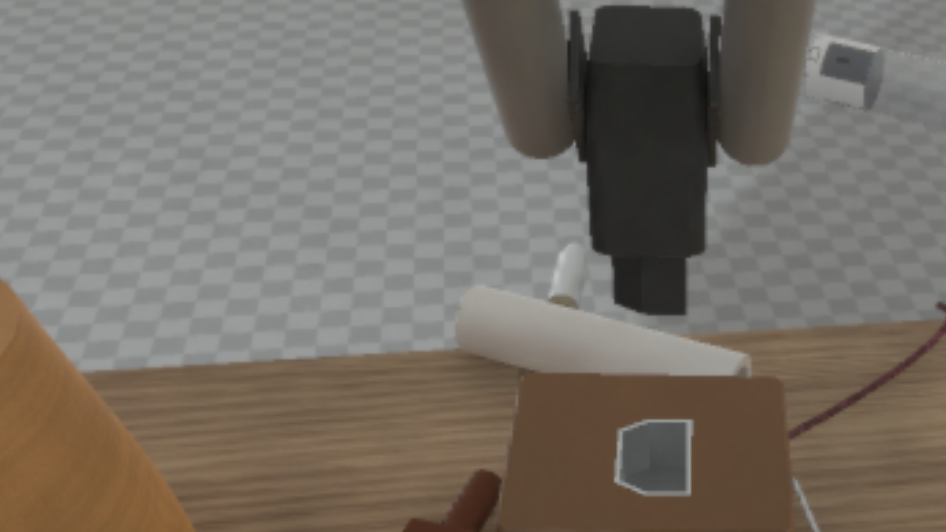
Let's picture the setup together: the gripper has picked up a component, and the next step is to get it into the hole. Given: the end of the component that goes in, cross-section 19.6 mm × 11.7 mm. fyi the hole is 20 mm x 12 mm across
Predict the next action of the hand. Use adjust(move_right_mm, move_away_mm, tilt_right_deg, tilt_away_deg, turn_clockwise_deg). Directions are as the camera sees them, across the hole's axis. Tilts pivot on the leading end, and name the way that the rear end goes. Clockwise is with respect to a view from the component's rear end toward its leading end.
adjust(0.0, -0.2, 0, 0, 0)
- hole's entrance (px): (654, 456)
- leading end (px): (651, 282)
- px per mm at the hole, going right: 5.5
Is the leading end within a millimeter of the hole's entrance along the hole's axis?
no
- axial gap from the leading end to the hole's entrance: 37 mm
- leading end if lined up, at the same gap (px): (651, 282)
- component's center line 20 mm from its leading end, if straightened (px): (649, 170)
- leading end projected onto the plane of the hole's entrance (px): (654, 455)
